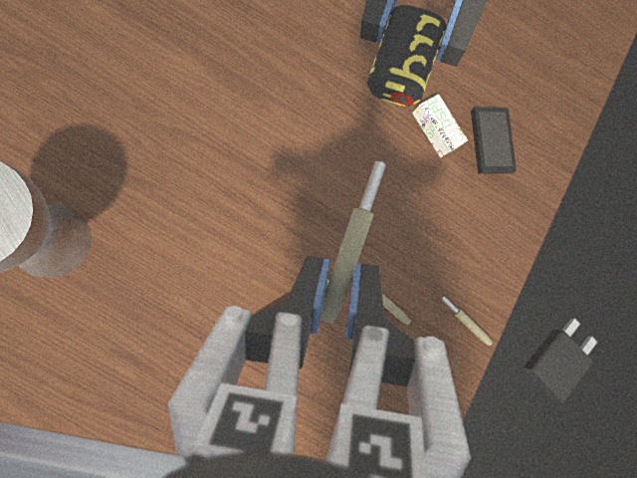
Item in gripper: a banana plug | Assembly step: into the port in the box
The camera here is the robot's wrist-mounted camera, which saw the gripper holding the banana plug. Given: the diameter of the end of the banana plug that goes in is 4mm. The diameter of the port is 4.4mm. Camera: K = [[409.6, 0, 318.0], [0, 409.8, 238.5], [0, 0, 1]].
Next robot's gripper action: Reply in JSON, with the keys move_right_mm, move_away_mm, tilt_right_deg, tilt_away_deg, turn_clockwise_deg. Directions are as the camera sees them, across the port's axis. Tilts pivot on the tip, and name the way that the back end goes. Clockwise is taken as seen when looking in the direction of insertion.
{"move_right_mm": -0.1, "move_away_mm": -0.2, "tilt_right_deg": 0, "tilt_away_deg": 0, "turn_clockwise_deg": 0}
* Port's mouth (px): (402, 99)
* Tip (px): (380, 162)
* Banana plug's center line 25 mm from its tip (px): (357, 230)
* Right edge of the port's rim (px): (408, 101)
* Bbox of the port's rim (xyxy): [396, 96, 408, 102]
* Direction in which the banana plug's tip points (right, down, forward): [0.33, -0.94, 0.05]
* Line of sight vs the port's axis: 66.1°
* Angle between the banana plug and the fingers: 55.5°
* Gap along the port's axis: 23.2 mm
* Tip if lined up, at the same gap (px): (380, 162)
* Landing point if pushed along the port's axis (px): (402, 99)
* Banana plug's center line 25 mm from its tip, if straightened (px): (357, 230)
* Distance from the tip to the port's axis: 0.2 mm
